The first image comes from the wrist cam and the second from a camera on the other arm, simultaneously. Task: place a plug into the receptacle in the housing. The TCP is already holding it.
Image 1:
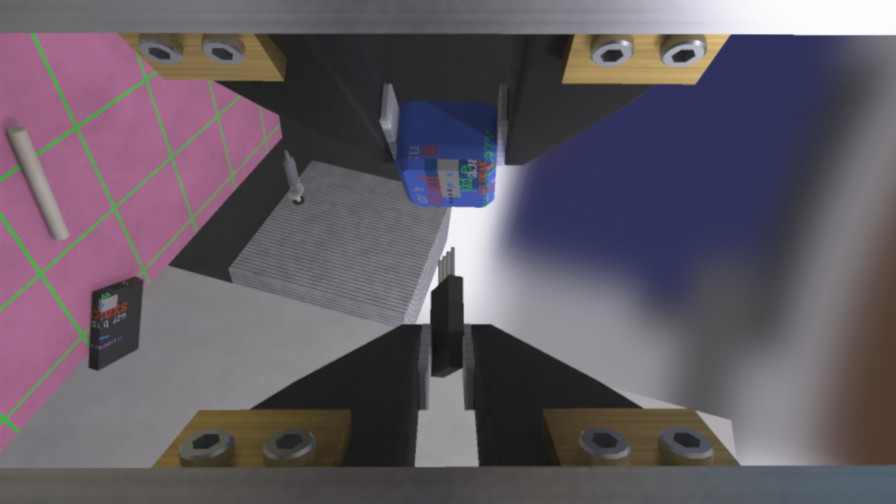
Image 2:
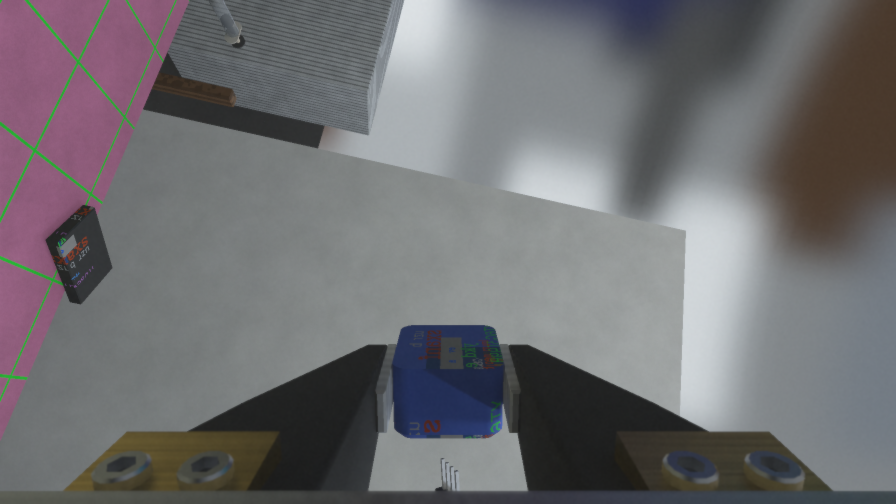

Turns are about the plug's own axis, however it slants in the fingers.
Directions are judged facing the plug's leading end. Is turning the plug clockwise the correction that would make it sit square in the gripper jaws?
yes
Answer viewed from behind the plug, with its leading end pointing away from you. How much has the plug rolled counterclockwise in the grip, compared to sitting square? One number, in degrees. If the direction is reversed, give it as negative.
-22.3
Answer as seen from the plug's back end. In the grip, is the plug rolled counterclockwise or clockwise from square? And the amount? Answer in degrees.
clockwise, 22.3°
